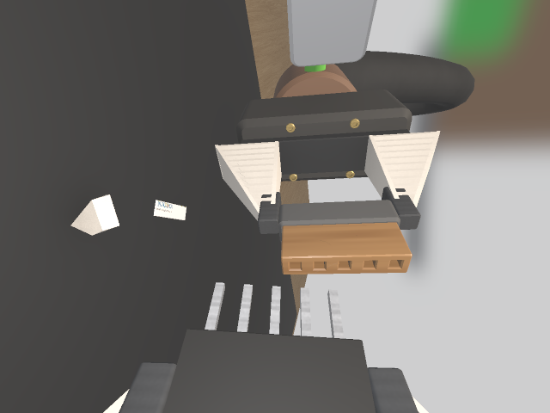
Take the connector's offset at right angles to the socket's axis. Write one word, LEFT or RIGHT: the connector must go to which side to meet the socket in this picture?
RIGHT

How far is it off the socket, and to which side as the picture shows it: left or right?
21.0 mm to the left

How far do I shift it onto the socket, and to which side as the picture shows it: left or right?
21.0 mm to the right

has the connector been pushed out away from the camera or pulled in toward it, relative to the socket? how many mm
pulled in toward the camera, 5.5 mm

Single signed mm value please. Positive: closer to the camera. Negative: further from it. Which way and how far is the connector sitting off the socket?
5.5

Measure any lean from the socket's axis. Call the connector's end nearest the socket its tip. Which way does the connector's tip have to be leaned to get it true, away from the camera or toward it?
Away

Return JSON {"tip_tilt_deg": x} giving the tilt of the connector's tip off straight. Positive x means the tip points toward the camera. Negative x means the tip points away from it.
{"tip_tilt_deg": 5}

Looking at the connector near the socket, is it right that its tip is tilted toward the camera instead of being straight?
Yes

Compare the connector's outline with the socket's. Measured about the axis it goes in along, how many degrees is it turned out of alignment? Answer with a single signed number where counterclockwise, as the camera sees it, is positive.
-8 degrees
